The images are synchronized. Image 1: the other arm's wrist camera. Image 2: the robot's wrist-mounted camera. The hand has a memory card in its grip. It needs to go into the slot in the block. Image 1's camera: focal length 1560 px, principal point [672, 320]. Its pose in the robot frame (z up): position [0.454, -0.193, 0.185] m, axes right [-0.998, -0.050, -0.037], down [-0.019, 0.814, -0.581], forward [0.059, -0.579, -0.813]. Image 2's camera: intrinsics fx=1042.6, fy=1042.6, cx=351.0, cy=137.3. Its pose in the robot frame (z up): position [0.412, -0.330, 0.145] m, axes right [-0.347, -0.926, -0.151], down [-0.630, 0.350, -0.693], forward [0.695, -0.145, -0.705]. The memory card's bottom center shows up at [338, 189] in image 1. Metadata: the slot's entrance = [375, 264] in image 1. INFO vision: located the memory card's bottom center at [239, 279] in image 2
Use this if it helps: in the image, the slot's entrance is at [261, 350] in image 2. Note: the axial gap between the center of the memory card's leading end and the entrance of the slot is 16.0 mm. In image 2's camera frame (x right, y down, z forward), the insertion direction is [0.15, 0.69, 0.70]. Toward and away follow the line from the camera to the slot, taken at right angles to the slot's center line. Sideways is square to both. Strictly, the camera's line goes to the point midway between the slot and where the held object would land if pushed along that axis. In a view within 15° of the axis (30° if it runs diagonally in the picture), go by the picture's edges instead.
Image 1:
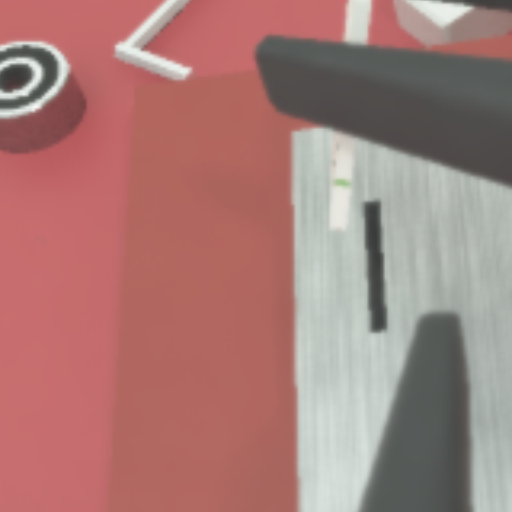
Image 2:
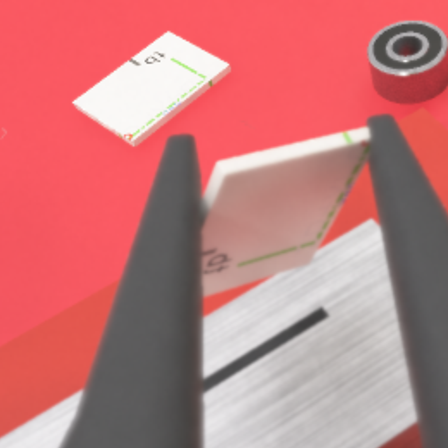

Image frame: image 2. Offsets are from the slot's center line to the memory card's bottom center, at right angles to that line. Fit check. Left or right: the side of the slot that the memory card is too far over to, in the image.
Right
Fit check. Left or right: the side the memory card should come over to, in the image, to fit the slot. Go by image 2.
Left
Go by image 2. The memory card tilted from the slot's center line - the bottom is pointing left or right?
Left
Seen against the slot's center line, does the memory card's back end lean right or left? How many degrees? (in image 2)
Right, 25 degrees
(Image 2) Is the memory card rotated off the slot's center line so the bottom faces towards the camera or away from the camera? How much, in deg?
Away, 14 degrees
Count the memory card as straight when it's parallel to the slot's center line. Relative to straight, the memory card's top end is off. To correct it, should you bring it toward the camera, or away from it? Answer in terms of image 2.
away
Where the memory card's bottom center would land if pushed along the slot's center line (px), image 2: [261, 339]
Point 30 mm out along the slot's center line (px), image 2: [215, 232]
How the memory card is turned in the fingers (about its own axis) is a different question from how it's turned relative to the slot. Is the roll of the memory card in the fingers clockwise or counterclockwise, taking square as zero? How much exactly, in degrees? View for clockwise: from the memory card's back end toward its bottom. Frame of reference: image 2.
Counterclockwise, 24 degrees
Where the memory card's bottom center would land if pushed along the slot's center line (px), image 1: [361, 260]
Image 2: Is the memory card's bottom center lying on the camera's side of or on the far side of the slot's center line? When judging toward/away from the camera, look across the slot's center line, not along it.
Far side
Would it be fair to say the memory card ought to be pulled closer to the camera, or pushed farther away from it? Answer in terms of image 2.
pulled
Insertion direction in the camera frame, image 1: [0.04, 0.58, 0.81]
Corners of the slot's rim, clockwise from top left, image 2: [190, 386], [322, 306], [330, 316], [197, 397]
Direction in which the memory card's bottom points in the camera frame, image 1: [-0.20, 0.85, 0.48]
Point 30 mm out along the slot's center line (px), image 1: [330, 123]
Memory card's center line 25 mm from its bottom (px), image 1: [357, 17]
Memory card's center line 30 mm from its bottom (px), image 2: [298, 157]
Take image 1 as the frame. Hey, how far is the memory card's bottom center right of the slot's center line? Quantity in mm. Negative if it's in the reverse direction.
-1.7
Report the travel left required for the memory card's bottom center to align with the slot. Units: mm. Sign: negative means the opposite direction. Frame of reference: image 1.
-1.7
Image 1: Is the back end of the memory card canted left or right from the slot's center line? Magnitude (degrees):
Right, 21 degrees
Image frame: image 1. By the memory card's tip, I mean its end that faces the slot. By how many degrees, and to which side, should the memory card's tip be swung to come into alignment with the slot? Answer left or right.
21 degrees, right
